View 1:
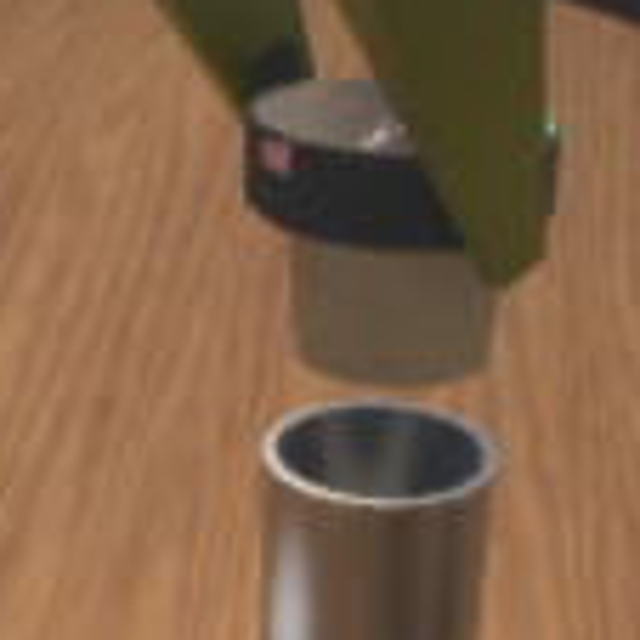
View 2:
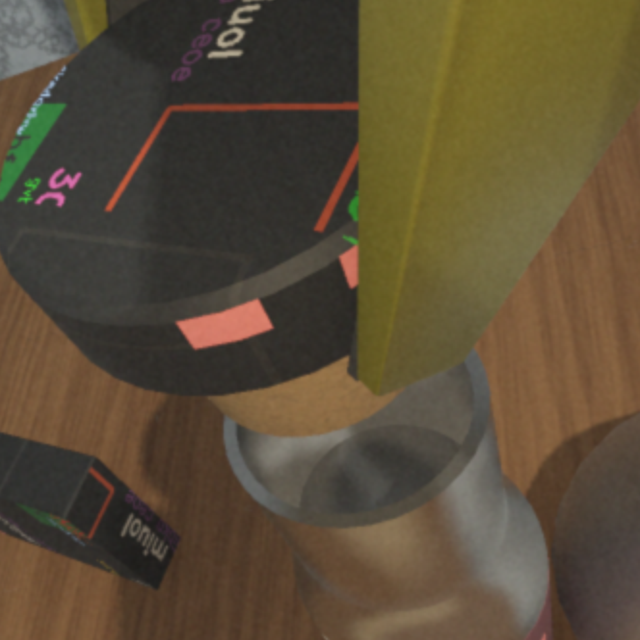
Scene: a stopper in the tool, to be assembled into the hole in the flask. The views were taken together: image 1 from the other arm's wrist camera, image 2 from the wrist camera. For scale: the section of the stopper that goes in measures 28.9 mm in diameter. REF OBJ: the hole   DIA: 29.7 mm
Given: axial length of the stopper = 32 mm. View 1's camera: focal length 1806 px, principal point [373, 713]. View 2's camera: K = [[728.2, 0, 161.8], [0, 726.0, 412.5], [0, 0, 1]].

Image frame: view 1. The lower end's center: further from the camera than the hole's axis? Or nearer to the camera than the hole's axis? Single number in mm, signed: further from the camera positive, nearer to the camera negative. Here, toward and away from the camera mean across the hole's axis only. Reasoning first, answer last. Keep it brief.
View 1: lower end at [391, 351], hole at [380, 450]
View 2: lower end at [308, 331], hole at [346, 406]
Let g be the gap along the axis, d the offset away from view 1's camera, and s the offset to the right in view 1
s ≈ 0.8 mm
In view 1 it looks 13.4 mm out along the axis: 0.9 g + 0.44 d = 13.4
In view 2 it looks 9.3 mm out along the axis: 0.56 g - 0.77 d + 0.3 s = 9.3
Solving: g = 15.2 mm, d = -0.7 mm
Answer: -0.7

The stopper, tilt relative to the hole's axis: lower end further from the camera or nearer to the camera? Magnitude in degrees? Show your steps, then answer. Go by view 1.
If it were straight, the stopper would be seen about 67° from end-on
It's seen about 69° from end-on
Its top leans 69 - 67 = 2° further from the camera, so its lower end points nearer to the camera
Answer: Nearer, 2 degrees

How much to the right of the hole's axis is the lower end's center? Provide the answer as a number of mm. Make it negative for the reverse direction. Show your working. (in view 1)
Lower end at [391, 351], hole at [380, 450]
Gap along the axis ≈ 15.3 mm
Pushed straight in, it lands at [385, 452]
Its miss has a component of 5.5 px to the right
Scale that way ≈ 7.1 px/mm
Offset = 5.5 / 7.1 = 0.8 mm
Answer: +0.8

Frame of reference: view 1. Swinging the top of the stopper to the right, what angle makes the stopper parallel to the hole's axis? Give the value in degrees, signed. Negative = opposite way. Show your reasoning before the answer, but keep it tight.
Lower end at [391, 351]
20 mm back along its center line: [399, 204]
If it were straight, that would be at [400, 206]
The difference has a component of 1.4 px to the left
At about 7.7 px/mm, that's 1.4 / 7.7 = 0.2 mm
Its top leans asin(0.2 / 20) = 1° that way, so its lower end points to the right
Answer: +1
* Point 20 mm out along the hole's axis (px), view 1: [387, 316]
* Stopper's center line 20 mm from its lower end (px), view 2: [251, 206]
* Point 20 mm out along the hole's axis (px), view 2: [303, 308]
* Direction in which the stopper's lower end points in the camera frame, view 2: [0.42, 0.48, 0.78]
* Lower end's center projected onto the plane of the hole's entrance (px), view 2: [340, 402]

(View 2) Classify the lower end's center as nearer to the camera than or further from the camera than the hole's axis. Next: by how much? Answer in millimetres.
Further, 0.9 mm
